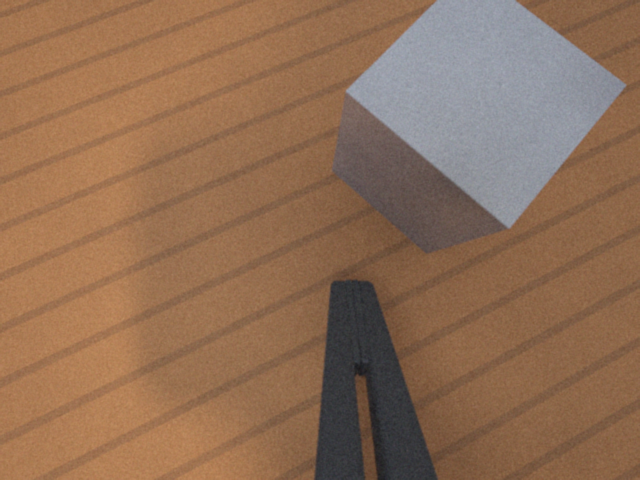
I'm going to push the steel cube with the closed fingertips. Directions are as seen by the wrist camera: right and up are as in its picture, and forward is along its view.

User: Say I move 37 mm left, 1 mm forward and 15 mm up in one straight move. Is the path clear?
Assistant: Yes.

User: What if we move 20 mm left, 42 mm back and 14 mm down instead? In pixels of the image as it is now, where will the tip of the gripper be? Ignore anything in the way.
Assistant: (273, 388)

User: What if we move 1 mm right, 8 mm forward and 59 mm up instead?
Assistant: (350, 125)
